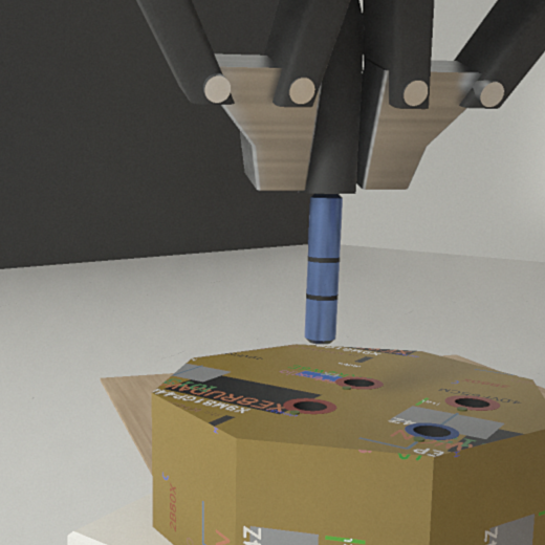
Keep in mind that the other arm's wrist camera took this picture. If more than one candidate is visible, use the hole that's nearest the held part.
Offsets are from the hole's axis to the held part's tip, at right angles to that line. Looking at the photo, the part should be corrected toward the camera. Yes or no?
No

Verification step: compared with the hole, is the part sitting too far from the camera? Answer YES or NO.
NO

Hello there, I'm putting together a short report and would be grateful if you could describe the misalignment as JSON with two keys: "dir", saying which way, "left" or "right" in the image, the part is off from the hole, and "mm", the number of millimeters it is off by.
{"dir": "right", "mm": 1.7}

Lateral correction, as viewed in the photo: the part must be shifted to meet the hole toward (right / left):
Left
